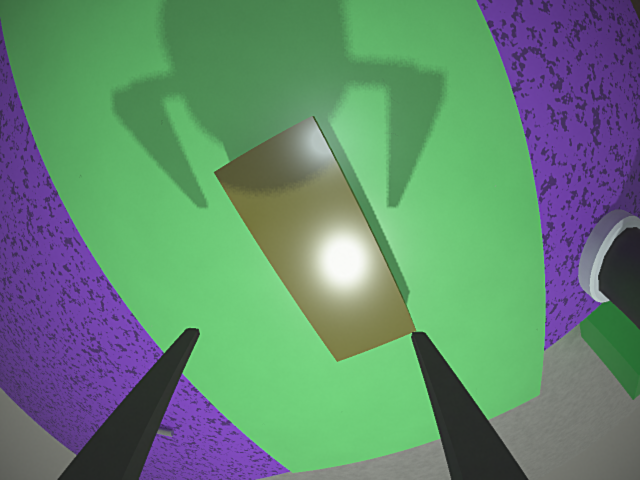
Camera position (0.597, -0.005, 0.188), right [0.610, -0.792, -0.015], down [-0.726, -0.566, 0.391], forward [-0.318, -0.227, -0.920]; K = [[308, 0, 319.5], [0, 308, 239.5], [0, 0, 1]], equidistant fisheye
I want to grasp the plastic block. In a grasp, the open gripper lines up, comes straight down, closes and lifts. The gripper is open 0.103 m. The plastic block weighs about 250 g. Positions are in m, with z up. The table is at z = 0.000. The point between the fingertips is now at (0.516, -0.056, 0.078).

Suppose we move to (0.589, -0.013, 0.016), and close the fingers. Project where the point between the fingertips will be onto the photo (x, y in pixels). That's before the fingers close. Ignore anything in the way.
(327, 137)

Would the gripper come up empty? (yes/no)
yes
